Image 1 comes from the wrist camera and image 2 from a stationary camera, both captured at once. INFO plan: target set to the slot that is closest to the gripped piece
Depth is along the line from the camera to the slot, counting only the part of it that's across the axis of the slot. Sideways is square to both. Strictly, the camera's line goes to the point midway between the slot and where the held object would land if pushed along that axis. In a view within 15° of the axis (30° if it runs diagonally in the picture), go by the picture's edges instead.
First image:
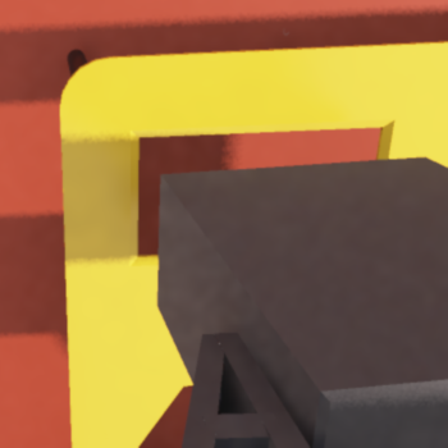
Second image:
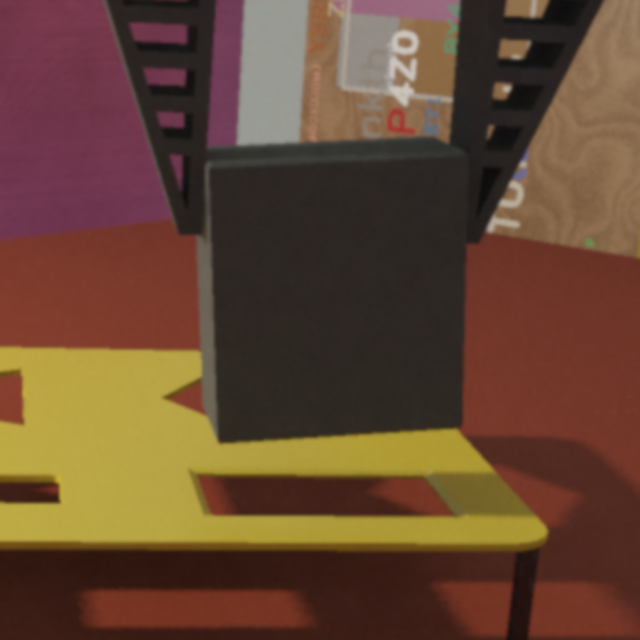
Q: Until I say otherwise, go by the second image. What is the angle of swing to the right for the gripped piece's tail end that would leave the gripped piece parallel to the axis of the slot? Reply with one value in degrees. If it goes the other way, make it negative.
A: 5
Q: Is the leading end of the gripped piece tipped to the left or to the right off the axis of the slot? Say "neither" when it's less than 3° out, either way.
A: right
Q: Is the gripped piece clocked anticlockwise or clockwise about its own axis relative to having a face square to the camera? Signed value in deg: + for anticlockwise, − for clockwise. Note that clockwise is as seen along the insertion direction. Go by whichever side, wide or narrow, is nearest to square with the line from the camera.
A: 10
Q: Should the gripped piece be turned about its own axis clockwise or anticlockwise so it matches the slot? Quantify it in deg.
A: 0°
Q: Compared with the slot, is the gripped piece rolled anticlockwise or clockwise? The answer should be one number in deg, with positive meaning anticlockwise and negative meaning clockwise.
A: 0
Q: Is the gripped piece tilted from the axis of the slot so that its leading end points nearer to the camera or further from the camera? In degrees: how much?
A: 1° further
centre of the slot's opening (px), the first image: (256, 196)
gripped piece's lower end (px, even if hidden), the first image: (285, 231)
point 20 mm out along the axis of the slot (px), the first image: (289, 236)
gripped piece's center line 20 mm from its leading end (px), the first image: (338, 283)
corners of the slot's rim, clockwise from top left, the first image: (139, 138), (385, 128), (365, 250), (138, 259)
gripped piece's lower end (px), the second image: (328, 418)
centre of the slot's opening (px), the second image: (323, 491)
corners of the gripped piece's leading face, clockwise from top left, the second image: (206, 408), (428, 394), (458, 428), (220, 444)
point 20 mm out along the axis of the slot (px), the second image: (329, 409)
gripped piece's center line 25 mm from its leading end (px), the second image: (327, 312)
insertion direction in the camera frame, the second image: [-0.05, 0.94, 0.35]
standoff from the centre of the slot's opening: 17.8 mm
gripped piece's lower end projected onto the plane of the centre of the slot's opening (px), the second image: (323, 491)
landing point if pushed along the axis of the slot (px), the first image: (256, 196)
